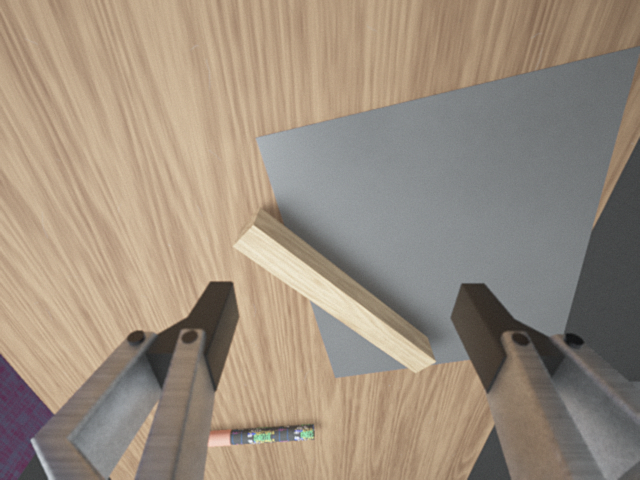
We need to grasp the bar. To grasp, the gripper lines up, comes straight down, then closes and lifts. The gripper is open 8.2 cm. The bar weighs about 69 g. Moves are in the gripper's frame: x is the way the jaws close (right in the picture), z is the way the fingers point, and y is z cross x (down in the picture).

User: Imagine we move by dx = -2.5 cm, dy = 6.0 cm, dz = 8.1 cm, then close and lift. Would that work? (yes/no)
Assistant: no

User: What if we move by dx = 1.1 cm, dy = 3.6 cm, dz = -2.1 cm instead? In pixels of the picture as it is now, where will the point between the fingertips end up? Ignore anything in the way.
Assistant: (373, 409)

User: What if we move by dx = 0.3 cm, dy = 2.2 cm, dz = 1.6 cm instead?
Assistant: (347, 313)
